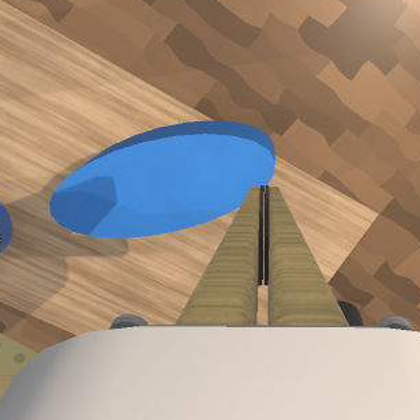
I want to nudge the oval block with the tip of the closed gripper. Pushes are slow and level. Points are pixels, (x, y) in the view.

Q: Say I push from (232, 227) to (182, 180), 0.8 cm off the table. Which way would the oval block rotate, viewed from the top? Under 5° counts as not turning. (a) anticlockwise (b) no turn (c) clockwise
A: b
